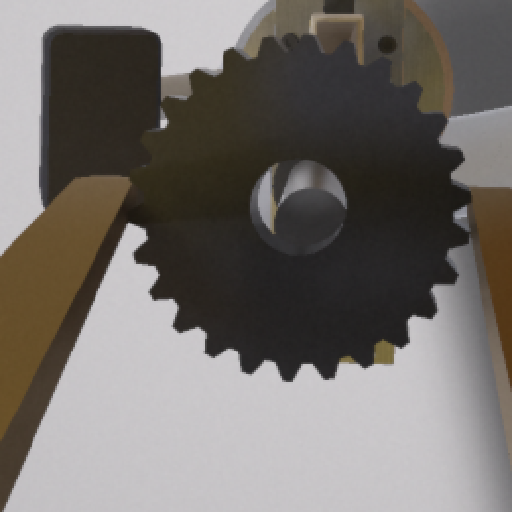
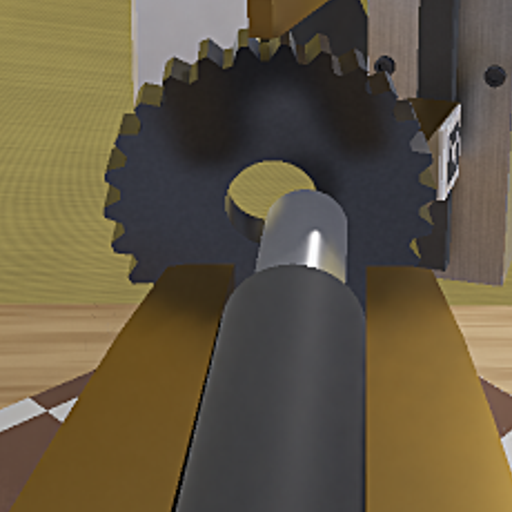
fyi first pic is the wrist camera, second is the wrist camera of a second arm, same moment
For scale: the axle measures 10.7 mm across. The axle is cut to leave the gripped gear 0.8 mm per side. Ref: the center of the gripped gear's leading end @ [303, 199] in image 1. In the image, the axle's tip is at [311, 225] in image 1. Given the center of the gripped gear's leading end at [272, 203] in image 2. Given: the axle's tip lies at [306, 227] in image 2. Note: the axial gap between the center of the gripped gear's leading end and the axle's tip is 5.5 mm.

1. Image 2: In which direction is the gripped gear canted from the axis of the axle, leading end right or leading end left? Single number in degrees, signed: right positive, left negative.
6
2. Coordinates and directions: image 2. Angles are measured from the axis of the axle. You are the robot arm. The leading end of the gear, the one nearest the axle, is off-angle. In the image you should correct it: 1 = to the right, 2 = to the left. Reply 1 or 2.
2
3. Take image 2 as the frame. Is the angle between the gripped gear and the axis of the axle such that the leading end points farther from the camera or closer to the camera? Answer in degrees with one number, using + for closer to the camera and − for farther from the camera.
-1
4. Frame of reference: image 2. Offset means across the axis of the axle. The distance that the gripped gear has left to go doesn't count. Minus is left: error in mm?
-4.9 mm
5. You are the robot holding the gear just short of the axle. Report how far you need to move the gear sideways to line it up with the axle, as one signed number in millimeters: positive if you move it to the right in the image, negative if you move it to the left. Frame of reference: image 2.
+4.9 mm
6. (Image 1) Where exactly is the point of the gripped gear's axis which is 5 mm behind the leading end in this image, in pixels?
[300, 204]
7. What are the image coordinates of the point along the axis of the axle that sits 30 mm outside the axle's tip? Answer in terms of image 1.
[298, 289]
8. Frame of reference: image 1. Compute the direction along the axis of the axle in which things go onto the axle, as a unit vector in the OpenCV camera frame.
[0.01, -0.06, 1.00]
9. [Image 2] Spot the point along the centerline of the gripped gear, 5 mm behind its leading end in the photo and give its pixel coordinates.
[271, 188]
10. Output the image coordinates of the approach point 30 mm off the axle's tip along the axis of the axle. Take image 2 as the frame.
[316, 145]
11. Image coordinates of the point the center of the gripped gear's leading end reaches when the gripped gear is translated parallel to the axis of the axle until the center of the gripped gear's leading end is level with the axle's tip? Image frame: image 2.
[268, 220]
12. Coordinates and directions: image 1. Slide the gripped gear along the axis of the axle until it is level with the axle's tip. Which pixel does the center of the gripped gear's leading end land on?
[305, 191]
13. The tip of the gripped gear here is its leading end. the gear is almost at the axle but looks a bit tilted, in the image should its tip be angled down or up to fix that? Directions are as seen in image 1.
its tip should be angled up.
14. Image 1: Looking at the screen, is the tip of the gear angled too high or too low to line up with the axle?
Too low
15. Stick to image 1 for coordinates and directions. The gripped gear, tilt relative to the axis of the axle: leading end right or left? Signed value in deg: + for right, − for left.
2
